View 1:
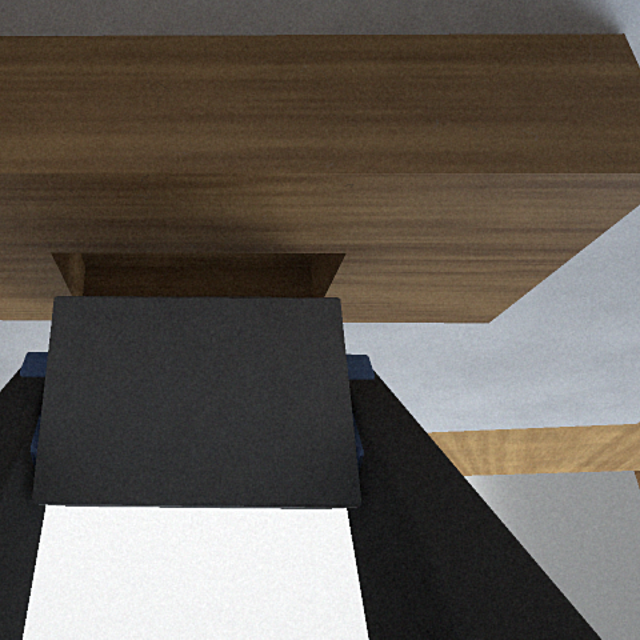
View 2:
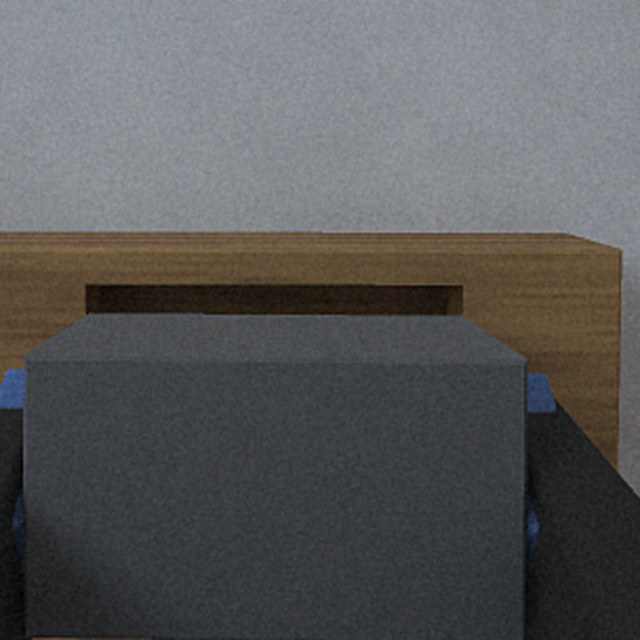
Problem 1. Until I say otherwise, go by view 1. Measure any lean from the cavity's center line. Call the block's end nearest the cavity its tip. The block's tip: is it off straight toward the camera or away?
Toward, by 3°.
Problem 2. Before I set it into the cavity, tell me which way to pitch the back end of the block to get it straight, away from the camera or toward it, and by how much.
Toward the camera by 3°
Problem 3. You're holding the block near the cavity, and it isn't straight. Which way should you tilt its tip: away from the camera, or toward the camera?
away
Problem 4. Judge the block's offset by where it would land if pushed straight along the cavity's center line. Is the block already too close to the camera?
Yes
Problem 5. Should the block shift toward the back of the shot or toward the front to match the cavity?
Toward the back
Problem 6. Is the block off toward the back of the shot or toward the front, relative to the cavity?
Toward the front
